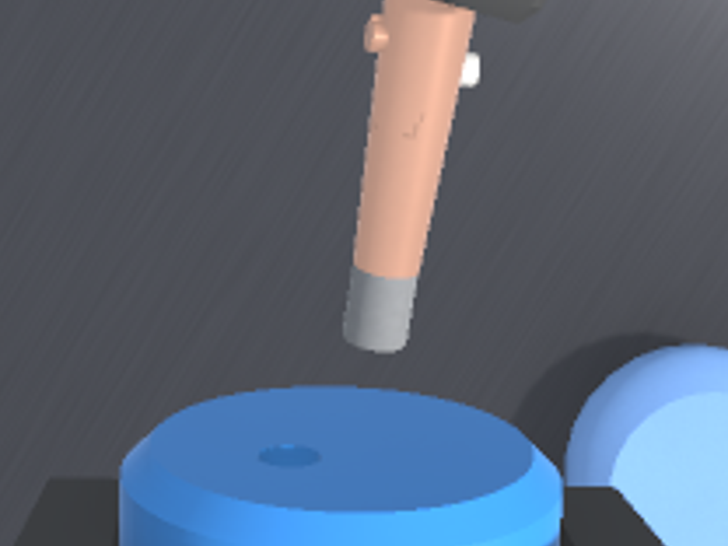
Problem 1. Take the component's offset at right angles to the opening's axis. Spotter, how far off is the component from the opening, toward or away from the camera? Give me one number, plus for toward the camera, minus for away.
+3.1 mm
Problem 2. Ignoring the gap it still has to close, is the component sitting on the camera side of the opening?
Yes
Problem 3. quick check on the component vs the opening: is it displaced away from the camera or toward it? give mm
toward the camera, 3.1 mm
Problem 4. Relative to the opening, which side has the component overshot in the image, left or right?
Right
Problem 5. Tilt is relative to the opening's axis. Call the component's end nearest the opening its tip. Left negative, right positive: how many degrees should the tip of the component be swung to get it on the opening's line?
7°
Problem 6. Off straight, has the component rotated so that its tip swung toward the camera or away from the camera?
Away from the camera
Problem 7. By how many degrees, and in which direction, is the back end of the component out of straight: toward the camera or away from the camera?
7°, toward the camera
